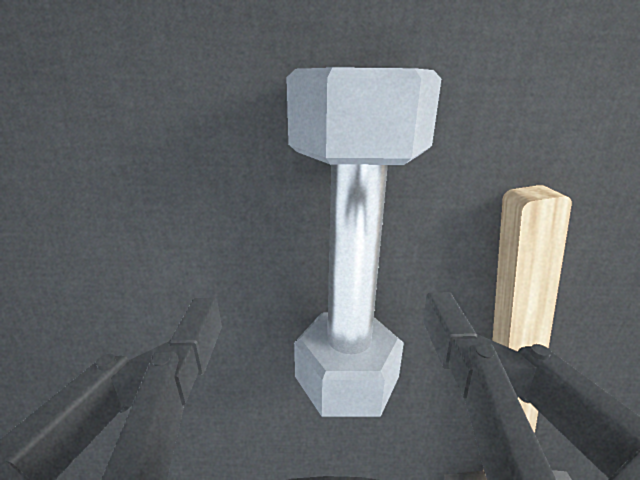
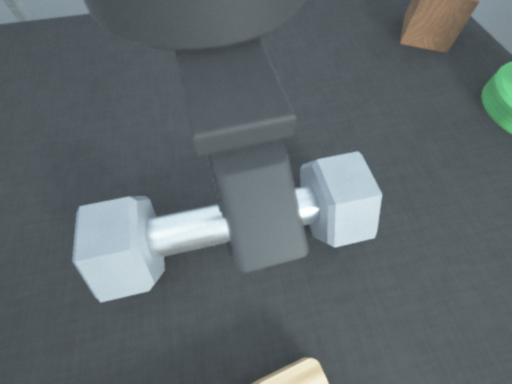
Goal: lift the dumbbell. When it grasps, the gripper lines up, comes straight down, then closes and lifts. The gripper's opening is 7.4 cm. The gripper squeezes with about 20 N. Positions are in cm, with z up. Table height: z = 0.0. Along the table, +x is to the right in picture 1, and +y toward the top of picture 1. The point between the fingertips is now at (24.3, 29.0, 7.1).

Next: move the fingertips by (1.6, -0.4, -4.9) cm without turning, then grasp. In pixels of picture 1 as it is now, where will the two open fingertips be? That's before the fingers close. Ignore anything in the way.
(277, 258) and (426, 254)

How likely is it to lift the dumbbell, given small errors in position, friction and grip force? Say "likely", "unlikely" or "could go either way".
likely
